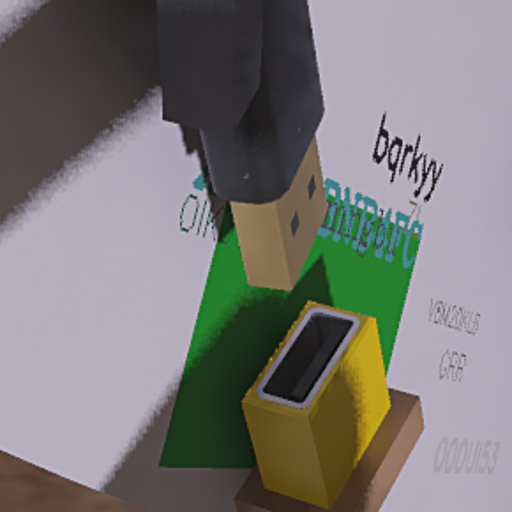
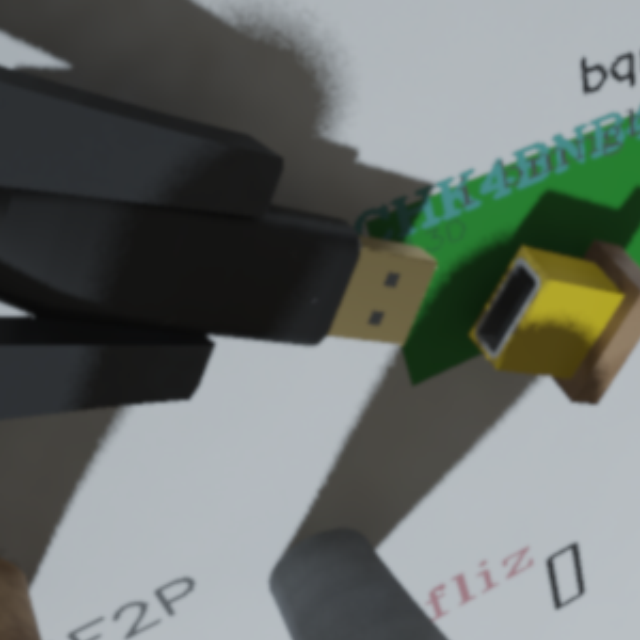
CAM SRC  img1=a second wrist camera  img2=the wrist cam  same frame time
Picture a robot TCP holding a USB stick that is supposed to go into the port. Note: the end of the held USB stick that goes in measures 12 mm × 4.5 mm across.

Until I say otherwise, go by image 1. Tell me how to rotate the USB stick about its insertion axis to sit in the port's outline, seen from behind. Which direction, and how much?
Clockwise, 10 degrees

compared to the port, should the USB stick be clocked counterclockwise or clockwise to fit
clockwise

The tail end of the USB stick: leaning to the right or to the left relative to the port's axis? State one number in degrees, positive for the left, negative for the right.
-1

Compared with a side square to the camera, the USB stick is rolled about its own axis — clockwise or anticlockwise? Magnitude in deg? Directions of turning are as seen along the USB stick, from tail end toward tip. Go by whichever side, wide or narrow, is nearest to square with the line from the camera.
25° clockwise

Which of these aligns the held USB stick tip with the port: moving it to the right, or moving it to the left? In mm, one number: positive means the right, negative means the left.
-0.4

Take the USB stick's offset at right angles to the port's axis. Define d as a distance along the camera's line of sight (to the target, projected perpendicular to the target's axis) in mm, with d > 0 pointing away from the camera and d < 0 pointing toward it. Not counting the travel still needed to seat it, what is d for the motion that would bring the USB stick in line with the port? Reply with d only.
0.7

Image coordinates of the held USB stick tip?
(289, 247)

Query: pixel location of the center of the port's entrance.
(308, 356)

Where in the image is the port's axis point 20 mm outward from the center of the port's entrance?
(277, 213)

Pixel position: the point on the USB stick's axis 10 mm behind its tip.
(274, 168)

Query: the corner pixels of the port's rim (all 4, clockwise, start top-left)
(314, 311), (355, 321), (302, 405), (260, 392)

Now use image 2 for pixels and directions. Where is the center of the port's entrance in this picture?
(507, 308)

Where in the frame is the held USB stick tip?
(412, 296)

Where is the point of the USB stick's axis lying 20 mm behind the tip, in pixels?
(268, 273)

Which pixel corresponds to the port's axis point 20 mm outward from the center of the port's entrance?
(384, 286)

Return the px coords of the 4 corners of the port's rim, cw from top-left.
(520, 261), (538, 282), (494, 354), (477, 332)

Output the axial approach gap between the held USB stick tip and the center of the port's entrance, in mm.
16.1

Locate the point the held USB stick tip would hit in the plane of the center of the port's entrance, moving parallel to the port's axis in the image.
(508, 313)

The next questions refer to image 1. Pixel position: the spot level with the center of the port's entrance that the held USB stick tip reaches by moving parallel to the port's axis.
(313, 360)

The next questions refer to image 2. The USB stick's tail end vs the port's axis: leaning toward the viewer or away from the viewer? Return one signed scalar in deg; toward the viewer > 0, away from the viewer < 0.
1
